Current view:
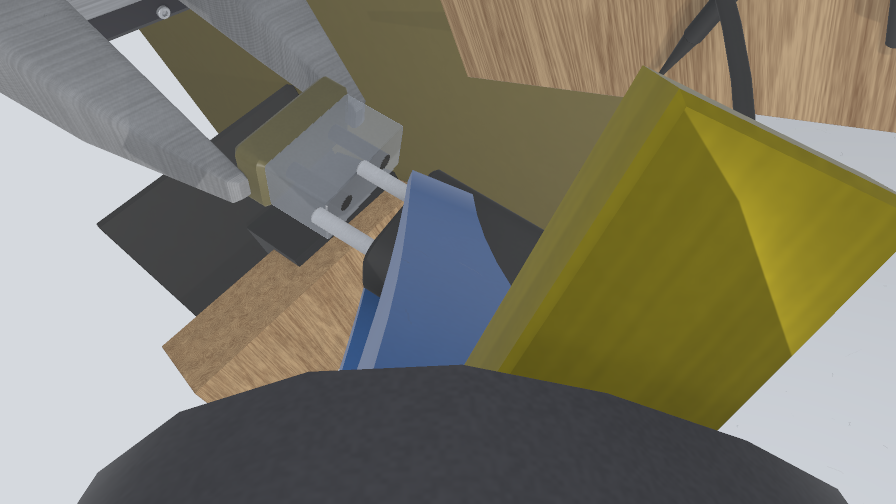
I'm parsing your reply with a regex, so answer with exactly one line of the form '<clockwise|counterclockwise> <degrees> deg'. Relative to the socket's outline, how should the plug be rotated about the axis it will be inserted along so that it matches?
clockwise 2.0 deg
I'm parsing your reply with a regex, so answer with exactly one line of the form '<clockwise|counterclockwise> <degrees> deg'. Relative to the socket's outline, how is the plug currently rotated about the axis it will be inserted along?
counterclockwise 2.0 deg
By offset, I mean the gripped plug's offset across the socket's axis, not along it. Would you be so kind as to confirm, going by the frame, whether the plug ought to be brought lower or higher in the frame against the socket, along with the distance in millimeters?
Higher, 5.6 mm
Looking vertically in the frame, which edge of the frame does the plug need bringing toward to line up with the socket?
The top edge
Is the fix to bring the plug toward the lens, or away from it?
Away from the lens, 16.0 mm.
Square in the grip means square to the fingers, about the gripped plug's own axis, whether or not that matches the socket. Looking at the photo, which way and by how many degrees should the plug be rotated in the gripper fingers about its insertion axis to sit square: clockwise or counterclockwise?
clockwise, 31.9°
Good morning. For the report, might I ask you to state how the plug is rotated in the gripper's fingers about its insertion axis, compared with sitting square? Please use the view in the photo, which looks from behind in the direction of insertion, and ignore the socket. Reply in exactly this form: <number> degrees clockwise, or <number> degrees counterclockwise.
31.9 degrees counterclockwise
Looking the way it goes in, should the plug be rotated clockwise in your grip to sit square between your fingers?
Yes
